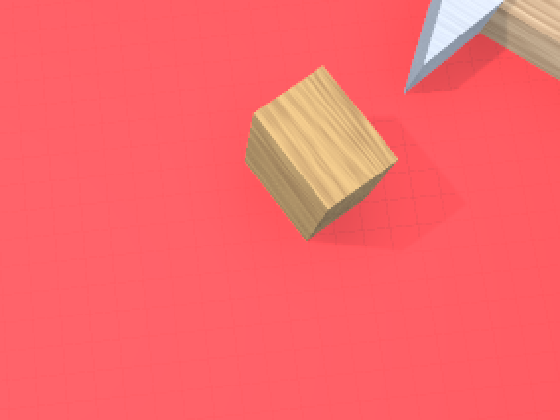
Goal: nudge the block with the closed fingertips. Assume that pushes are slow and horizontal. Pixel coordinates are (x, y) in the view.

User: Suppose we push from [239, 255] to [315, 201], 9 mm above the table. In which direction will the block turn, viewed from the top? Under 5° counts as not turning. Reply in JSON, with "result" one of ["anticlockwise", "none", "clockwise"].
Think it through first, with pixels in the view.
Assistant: In the view, it goes mostly right.
The center of mass is at [313, 160]. Projected to the push's height, it's at [307, 173].
The push's line passes below the center of mass.
Pushing right, below the center of mass, turns it counterclockwise.
Answer: {"result": "anticlockwise"}
